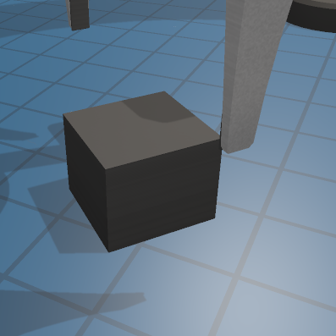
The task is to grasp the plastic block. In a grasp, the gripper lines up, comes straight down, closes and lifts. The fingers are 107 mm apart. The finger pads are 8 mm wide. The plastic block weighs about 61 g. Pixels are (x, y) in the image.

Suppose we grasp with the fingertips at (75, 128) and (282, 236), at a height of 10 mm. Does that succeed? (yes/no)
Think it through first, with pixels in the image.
Way in: clear.
The fingers overlap it by 26 mm from their tips.
Width at the pads: 46 mm
Once gripped, the pads press on it about 10° from head-on.
Weight: about 61 g
Center of mass: (138, 165), 13 mm horizontally from the middle of where it's gripped
The pads can hold that.
Answer: yes
